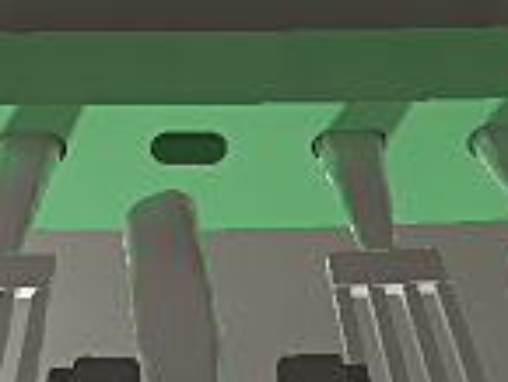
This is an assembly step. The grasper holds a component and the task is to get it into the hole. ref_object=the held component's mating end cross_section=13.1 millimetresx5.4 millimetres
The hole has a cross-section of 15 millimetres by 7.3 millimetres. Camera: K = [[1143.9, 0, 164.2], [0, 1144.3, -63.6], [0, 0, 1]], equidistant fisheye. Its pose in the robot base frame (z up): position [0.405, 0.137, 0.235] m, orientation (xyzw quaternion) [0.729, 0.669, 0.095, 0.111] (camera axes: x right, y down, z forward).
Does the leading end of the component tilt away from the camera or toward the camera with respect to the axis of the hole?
Toward
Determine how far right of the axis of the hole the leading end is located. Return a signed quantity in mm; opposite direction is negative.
-5.7
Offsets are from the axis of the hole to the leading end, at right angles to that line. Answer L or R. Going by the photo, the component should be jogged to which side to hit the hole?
R
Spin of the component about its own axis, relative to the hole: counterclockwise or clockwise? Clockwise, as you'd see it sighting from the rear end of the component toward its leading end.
Counterclockwise
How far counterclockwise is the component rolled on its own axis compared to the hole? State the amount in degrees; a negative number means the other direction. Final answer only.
19.3
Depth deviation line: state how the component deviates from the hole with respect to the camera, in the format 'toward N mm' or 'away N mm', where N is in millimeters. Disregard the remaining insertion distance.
toward 1.9 mm
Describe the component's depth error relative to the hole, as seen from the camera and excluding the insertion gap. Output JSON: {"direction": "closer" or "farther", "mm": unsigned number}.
{"direction": "closer", "mm": 1.9}
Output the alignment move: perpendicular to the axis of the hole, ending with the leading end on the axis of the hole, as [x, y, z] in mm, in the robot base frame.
[2.4, 5.5, 0.0]
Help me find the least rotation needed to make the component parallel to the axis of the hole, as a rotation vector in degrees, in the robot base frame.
[5, -2, 0]
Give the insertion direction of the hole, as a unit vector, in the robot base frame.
[0.00, 0.00, -1.00]
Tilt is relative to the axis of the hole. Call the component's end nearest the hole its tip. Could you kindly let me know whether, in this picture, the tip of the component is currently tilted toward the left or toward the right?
The tip is tilted toward the left.
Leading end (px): (157, 200)
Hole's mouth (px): (189, 148)
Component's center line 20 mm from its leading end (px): (167, 266)
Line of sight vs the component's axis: 32.0°
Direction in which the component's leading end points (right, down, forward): [-0.08, -0.32, 0.94]
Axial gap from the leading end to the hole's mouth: 23.8 mm
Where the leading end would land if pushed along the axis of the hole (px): (159, 139)
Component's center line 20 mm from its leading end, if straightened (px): (155, 263)
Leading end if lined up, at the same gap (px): (190, 210)
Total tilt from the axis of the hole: 5.7°
